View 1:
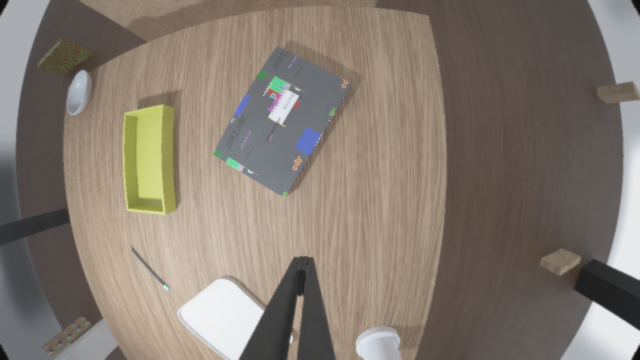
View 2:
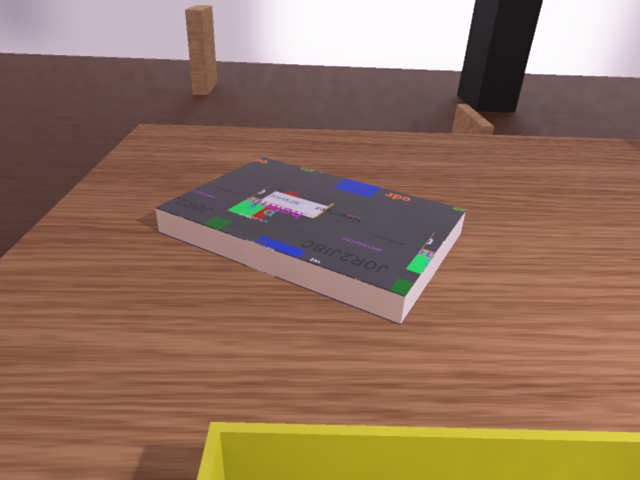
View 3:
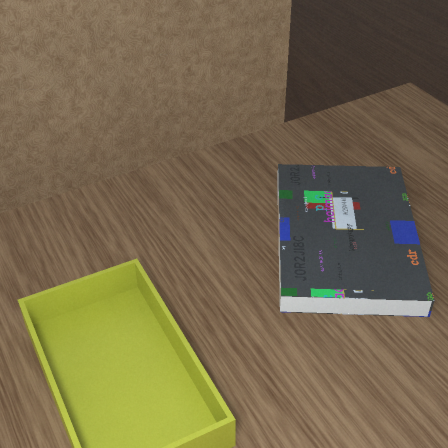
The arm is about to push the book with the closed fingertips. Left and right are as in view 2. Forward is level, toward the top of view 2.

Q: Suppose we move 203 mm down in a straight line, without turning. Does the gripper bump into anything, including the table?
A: No.
